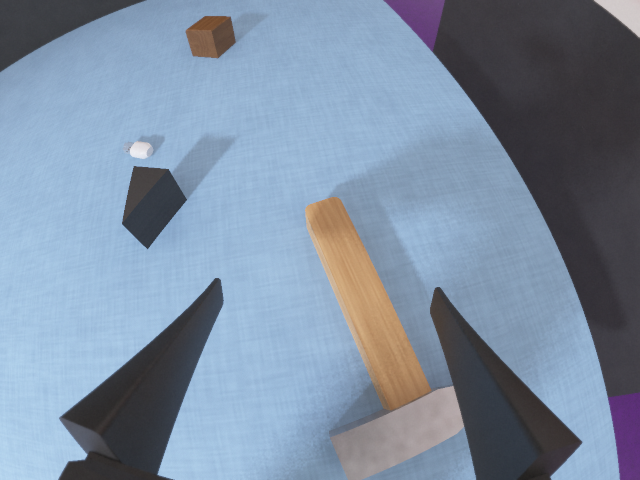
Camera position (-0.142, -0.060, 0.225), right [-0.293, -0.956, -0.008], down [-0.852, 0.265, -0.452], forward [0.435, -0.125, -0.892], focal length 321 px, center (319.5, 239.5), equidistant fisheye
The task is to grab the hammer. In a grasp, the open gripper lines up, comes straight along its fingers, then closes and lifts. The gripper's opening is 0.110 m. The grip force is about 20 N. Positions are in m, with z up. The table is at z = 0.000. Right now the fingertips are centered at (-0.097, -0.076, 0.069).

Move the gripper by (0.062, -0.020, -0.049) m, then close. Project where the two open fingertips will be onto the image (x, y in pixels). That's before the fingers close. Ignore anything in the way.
(252, 227) and (400, 233)

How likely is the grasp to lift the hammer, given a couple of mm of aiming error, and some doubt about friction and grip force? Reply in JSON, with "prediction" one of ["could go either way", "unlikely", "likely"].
{"prediction": "unlikely"}
